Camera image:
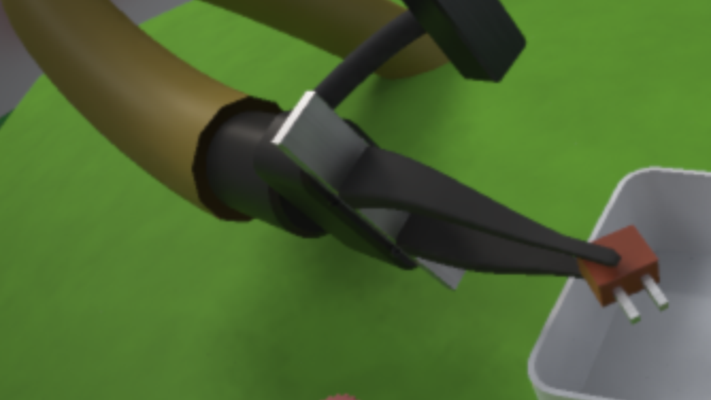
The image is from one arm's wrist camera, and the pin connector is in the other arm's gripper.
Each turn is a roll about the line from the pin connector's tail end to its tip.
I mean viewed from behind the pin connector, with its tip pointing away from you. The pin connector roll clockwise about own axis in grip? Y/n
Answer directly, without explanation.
no
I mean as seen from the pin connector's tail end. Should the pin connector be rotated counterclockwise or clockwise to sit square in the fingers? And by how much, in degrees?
clockwise, 21°
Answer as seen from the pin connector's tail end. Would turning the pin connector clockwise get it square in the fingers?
yes
